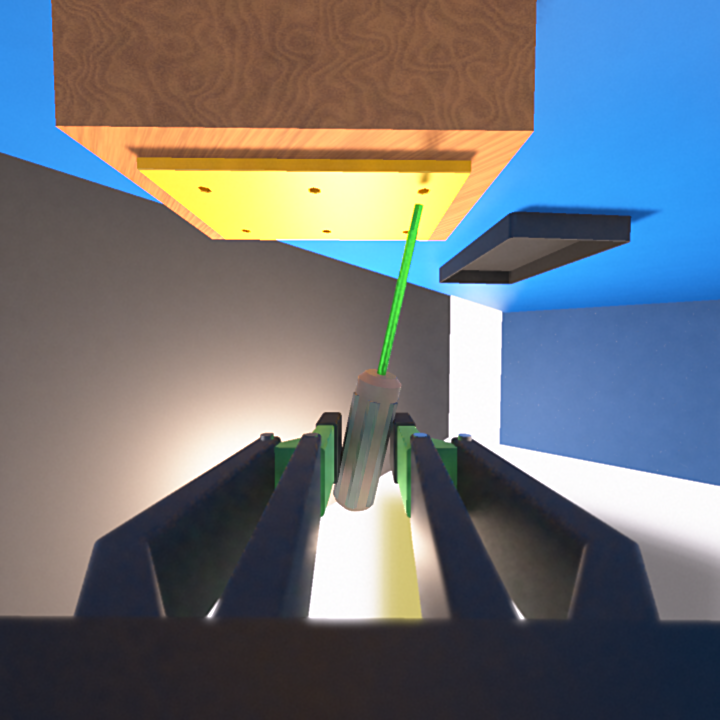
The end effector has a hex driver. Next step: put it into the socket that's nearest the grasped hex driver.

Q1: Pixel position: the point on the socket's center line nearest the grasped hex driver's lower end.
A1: (423, 206)
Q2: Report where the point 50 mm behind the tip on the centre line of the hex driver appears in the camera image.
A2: (391, 328)
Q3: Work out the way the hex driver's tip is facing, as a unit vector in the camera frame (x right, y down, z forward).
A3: [0.20, -0.96, -0.22]
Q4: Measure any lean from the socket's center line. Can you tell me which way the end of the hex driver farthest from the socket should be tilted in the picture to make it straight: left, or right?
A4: Right
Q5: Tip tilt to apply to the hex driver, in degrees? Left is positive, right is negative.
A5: +13°
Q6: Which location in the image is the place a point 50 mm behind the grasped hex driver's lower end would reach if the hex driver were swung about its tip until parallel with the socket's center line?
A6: (418, 331)
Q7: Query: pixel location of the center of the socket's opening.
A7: (423, 191)
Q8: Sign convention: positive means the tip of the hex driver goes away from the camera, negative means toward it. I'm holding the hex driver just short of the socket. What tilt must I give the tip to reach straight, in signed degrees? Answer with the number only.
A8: 8
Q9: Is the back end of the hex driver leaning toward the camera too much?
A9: No
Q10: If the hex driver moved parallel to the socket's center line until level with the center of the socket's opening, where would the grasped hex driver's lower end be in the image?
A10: (419, 189)
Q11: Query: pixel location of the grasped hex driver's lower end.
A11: (419, 204)
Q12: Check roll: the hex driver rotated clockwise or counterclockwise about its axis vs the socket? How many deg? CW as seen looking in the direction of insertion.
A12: Unclear from this view: somewhere between 15° clockwise and 29° counterclockwise. I'd look again from closer, or from another side.
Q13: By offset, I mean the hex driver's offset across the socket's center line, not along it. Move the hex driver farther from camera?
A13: Yes
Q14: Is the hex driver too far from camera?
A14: No
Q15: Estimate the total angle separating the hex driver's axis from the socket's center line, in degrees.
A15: 16°
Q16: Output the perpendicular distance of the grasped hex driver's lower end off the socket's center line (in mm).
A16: 2 mm
